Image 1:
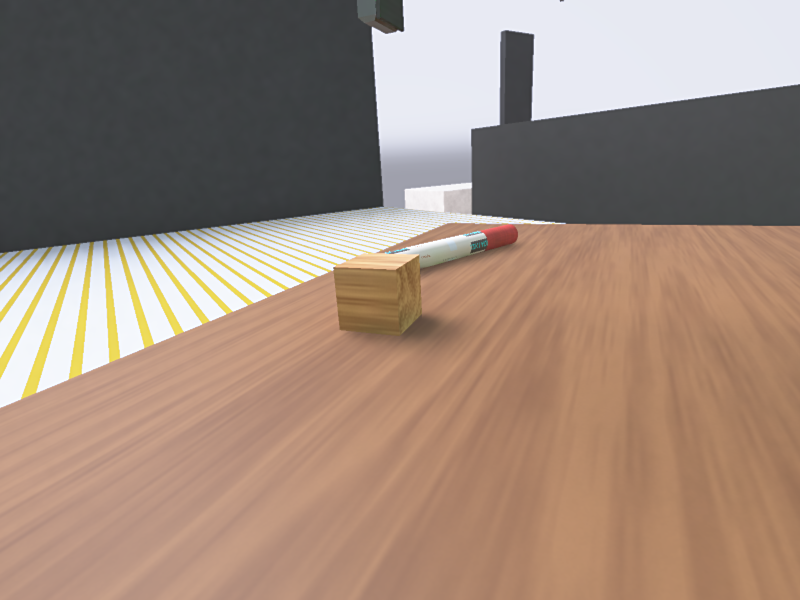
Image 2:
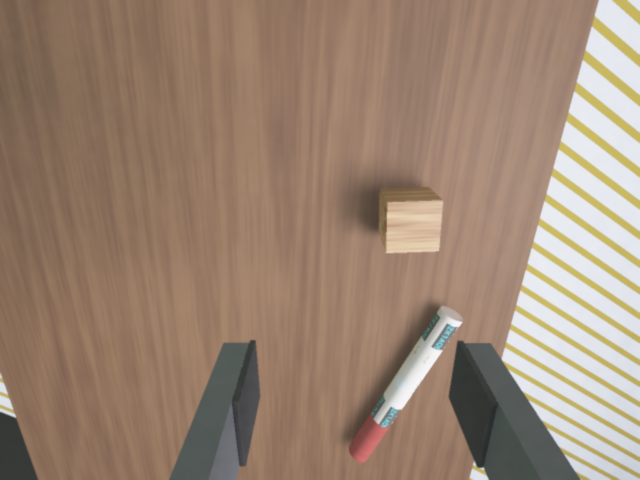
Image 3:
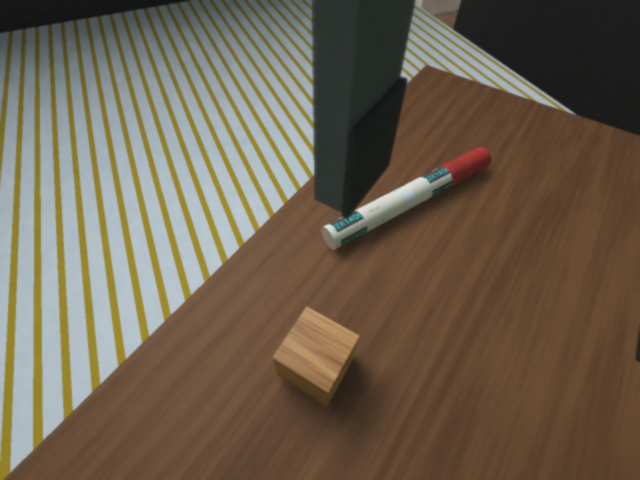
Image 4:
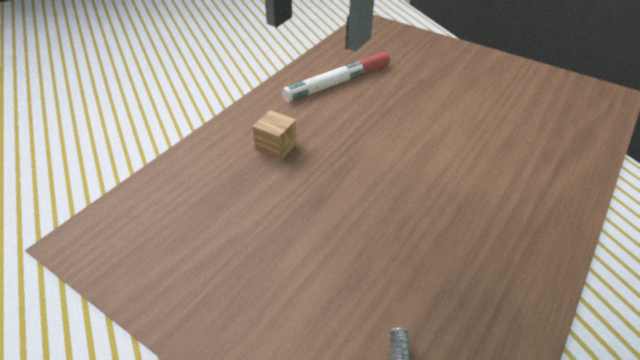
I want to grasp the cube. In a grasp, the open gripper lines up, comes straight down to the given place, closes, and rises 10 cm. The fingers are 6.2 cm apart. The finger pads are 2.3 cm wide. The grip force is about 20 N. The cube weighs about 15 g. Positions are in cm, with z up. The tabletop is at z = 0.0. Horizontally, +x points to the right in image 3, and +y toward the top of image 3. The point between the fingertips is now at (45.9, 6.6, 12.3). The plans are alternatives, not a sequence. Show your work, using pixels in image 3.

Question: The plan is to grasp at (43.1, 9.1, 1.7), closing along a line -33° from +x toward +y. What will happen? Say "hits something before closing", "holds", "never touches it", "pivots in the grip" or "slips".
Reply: Open fingertips: (291, 294) and (395, 357)
Their height above the table: 1.7 cm
Way in: clear.
The fingers overlap it by 1.2 cm from their tips.
Width at the pads: 2.8 cm
Once gripped, the pads press on it head-on.
Weight: about 15 g
Center of mass: (316, 356), 1.3 cm horizontally from the middle of where it's gripped
The pads can hold that.
Answer: holds

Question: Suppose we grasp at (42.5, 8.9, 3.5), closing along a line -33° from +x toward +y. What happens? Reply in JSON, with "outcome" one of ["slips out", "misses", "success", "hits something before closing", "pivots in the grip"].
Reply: Open fingertips: (274, 279) and (387, 347)
Their height above the table: 3.5 cm
Way in: clear.
Between the pads: nothing. They close 0.6 cm short of it.
Answer: {"outcome": "misses"}

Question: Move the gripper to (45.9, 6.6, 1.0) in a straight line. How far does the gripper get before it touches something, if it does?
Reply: Path of the gripper's tip: (488, 245) to (398, 378)
Height above the table: 12.3 cm to 1.0 cm
After 9.5 cm, a finger hits the cube at (331, 348).
Answer: About 9.5 cm

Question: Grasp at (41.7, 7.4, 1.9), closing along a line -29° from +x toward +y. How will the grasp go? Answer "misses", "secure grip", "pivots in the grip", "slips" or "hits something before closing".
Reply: Open fingertips: (259, 325) and (372, 387)
Their height above the table: 1.9 cm
Way in: clear.
The fingers overlap it by 1.0 cm from their tips.
Width at the pads: 2.8 cm
Once gripped, the pads press on it head-on.
Weight: about 15 g
Center of mass: (316, 356), 0.1 cm horizontally from the middle of where it's gripped
The pads can hold that.
Answer: secure grip

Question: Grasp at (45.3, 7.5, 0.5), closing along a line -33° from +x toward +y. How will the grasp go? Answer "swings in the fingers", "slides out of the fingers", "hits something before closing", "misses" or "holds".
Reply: Open fingertips: (330, 331) and (439, 398)
Their height above the table: 0.5 cm
Way in: a finger hits the cube at (316, 329).
Answer: hits something before closing

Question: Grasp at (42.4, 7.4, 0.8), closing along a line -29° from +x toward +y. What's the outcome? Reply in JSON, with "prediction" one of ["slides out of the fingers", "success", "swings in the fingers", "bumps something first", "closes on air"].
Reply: Open fingertips: (273, 333) and (382, 394)
Their height above the table: 0.8 cm
Way in: clear.
The fingers overlap it by 2.1 cm from their tips.
Width at the pads: 2.8 cm
Once gripped, the pads press on it head-on.
Weight: about 15 g
Center of mass: (316, 356), 0.1 cm horizontally from the middle of where it's gripped
The pads can hold that.
Answer: {"prediction": "success"}

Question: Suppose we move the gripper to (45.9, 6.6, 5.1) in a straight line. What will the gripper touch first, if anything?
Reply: Path of the gripper's tip: (488, 245) to (418, 349)
Height above the table: 12.3 cm to 5.1 cm
Nothing is in the way.
Answer: Nothing

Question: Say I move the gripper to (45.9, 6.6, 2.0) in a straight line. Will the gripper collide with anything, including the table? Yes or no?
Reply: Path of the gripper's tip: (488, 245) to (403, 372)
Height above the table: 12.3 cm to 2.0 cm
After 9.5 cm, a finger hits the cube at (331, 348).
Answer: Yes
